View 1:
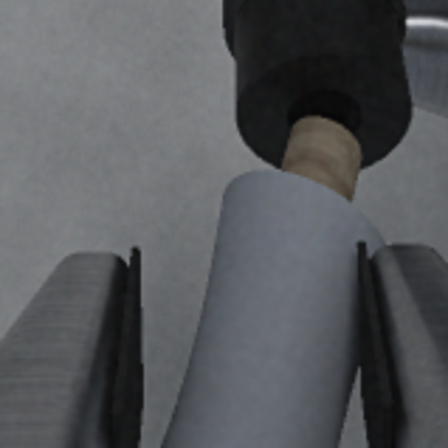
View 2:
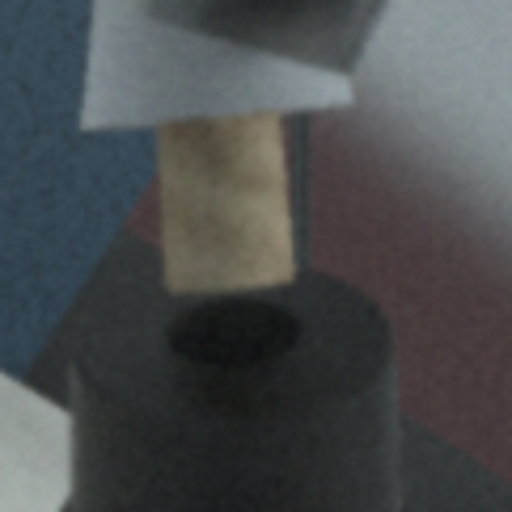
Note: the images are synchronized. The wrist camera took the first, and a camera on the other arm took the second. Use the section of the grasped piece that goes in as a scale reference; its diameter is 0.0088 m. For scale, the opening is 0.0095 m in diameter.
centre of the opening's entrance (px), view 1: [324, 117]
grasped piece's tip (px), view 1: [326, 142]
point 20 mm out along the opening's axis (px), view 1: [343, 304]
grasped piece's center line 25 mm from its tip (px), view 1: [265, 390]
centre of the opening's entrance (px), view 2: [232, 330]
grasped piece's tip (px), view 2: [230, 284]
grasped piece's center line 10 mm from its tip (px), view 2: [218, 123]
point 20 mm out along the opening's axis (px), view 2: [227, 26]
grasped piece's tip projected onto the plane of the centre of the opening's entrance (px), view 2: [231, 331]
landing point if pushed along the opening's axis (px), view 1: [324, 117]

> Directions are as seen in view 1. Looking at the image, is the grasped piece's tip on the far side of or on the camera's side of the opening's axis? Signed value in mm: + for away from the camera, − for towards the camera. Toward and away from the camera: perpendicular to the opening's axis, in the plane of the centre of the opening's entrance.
0.1

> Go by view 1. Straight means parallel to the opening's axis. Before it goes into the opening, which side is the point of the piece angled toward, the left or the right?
It's angled toward the right.

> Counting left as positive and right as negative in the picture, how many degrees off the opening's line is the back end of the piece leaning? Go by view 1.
20.1°

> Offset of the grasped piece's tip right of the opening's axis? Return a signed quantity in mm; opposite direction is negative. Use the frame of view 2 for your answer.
-0.1
